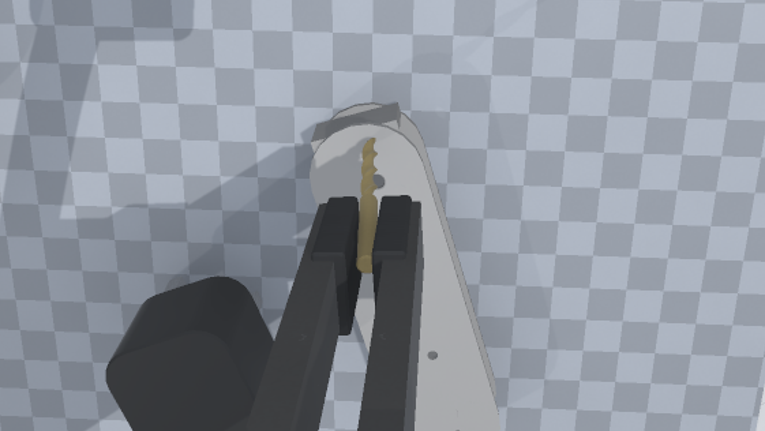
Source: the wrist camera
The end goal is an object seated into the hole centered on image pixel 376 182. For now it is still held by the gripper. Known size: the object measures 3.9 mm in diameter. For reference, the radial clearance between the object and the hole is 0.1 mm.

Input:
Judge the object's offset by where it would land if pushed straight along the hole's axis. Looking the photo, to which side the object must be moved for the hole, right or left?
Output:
Right
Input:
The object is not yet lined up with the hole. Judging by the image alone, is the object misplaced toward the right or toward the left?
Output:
Toward the left
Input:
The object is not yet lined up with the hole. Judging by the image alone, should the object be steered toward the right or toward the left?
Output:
Toward the right
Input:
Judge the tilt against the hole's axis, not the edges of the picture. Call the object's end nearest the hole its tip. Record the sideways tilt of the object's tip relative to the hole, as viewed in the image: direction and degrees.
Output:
Left, 3°
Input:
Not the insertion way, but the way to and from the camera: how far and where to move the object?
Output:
11.0 mm farther from the camera
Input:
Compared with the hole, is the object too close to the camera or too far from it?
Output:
Too close
